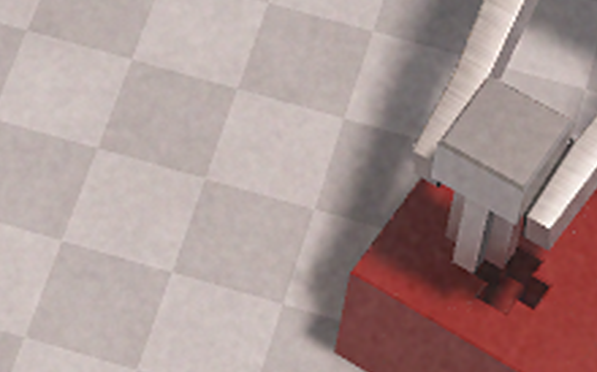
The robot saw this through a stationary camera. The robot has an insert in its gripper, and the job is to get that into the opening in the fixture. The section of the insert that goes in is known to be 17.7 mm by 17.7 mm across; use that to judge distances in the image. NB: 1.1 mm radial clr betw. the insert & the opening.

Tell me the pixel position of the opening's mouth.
[510, 277]
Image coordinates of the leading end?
[479, 244]
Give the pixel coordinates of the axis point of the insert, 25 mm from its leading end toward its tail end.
[491, 196]
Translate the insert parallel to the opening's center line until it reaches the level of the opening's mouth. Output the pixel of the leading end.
[473, 265]
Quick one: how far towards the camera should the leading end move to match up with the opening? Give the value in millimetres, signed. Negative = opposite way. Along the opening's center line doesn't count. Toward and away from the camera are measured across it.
+0.6
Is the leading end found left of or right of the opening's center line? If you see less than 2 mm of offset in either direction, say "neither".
Left
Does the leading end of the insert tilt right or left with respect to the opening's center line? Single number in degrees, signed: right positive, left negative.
+1
